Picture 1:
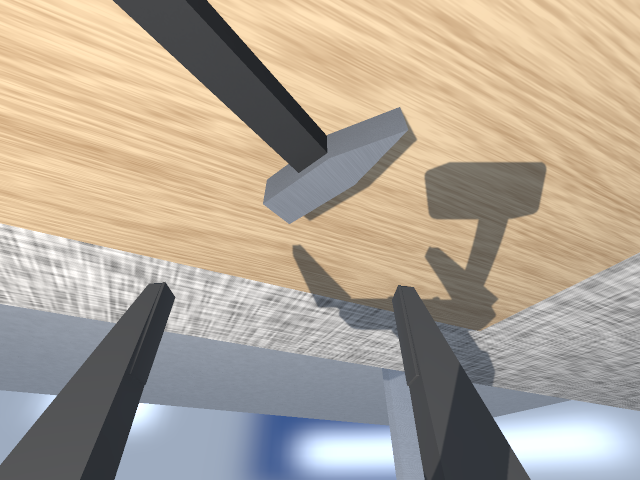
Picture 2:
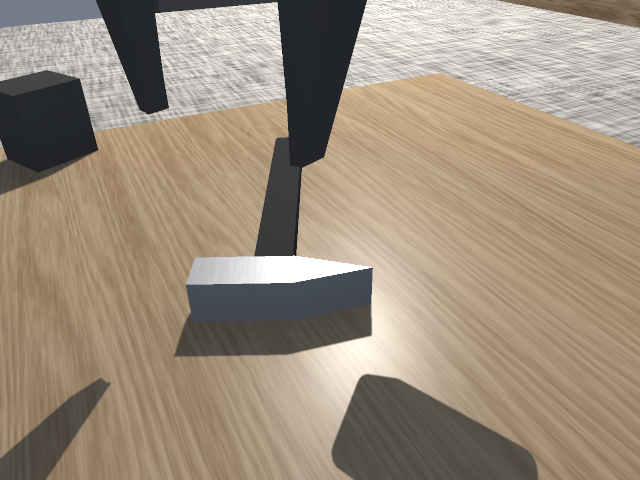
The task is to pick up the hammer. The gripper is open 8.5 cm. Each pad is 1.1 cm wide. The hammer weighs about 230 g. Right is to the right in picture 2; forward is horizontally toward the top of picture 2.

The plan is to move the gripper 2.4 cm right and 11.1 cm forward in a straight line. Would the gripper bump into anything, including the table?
No
